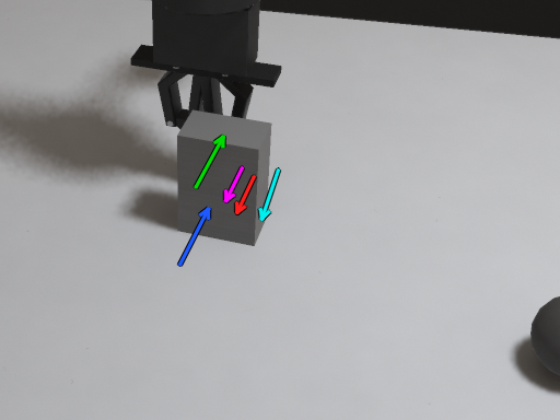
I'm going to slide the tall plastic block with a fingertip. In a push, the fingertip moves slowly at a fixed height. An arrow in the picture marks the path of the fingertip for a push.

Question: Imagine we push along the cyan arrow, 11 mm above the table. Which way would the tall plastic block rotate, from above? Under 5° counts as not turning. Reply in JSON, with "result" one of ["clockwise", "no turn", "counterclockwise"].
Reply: {"result": "clockwise"}
